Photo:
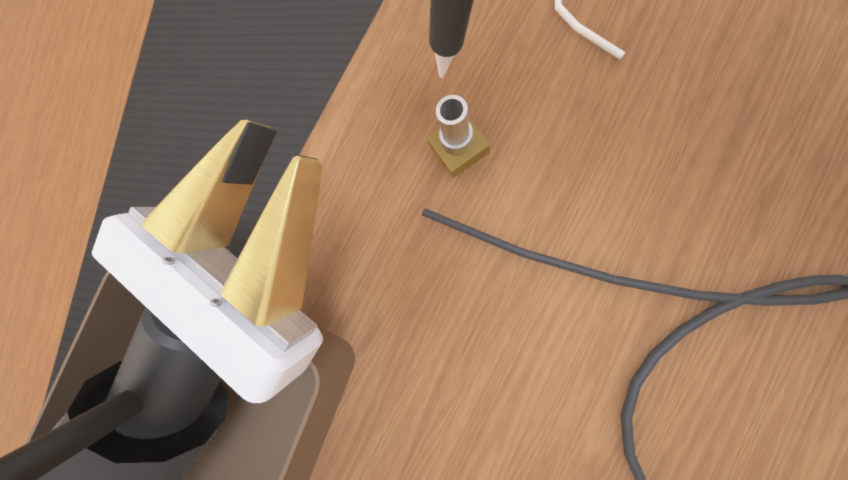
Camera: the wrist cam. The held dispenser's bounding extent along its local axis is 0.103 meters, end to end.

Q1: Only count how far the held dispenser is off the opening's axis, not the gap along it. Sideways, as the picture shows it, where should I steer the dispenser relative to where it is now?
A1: Further right
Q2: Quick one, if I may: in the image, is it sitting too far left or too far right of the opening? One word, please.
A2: left
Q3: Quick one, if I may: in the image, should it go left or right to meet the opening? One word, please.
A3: right
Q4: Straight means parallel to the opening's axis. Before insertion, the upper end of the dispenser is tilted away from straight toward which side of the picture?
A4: Right
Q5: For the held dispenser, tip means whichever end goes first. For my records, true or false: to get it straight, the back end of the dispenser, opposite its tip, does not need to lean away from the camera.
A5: False
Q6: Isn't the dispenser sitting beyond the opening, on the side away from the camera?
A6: Yes
